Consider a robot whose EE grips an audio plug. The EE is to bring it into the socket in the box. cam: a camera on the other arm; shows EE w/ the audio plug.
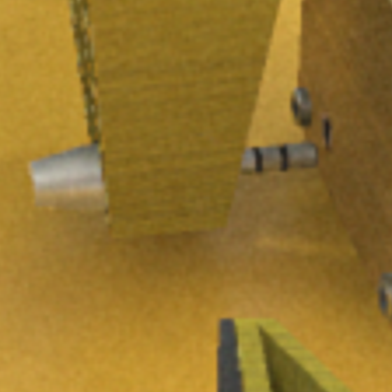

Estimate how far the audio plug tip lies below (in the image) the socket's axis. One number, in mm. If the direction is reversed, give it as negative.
+2.9
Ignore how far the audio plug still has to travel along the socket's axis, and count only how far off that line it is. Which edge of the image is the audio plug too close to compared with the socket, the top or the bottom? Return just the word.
bottom
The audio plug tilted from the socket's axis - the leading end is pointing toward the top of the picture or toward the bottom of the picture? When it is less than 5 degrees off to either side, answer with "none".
none
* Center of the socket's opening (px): [327, 131]
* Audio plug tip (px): [316, 154]
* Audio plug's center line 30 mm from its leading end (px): [93, 177]
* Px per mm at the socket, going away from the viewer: 1.8
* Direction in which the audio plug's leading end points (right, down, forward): [0.98, -0.11, 0.14]
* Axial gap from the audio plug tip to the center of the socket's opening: 2.0 mm
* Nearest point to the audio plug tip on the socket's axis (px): [312, 132]
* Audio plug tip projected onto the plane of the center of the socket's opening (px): [331, 152]
